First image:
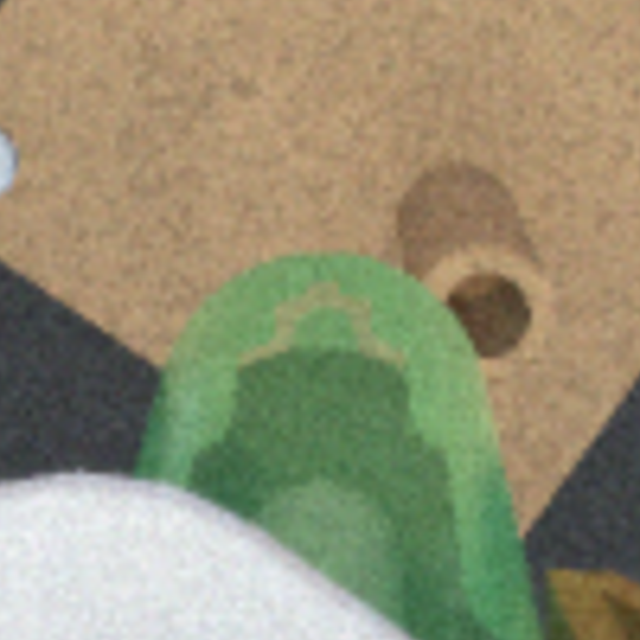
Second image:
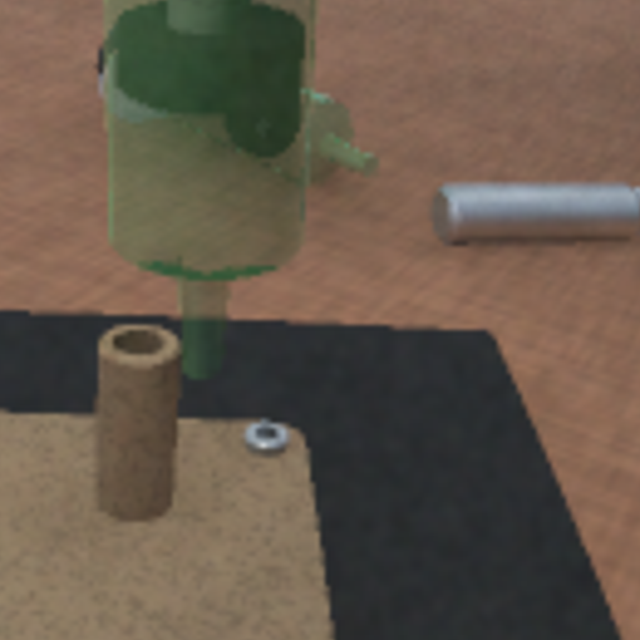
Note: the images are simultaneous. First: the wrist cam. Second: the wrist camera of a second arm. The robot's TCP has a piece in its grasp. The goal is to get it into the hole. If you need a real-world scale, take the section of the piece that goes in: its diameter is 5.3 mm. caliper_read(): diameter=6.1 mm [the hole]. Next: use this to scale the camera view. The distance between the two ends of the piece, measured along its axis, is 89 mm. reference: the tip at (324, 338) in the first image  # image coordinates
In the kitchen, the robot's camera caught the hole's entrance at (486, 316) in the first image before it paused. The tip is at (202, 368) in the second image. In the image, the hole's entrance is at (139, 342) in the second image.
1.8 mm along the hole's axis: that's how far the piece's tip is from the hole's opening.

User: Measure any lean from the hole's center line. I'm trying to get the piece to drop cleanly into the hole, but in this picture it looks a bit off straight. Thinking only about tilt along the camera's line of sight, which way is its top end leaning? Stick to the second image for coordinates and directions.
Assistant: Toward the camera
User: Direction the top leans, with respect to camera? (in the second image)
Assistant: Toward the camera.
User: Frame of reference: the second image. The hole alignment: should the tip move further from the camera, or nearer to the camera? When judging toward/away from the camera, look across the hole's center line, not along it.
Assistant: further
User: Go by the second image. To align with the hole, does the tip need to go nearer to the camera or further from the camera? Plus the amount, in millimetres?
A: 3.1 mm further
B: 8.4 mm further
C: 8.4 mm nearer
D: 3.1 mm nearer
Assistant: B
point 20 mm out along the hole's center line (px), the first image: (520, 428)
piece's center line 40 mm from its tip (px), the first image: (318, 577)
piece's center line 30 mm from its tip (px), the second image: (208, 107)
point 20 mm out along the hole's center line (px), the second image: (144, 180)
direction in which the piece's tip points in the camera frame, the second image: [0.02, 0.81, 0.59]
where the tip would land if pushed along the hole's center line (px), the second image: (201, 382)
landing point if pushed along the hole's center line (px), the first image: (323, 329)
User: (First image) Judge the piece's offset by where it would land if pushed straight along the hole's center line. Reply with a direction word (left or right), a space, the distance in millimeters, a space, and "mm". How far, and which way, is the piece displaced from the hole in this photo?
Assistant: left 11.0 mm
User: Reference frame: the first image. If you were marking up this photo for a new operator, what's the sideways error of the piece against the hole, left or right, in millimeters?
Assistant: Left, 11.0 mm
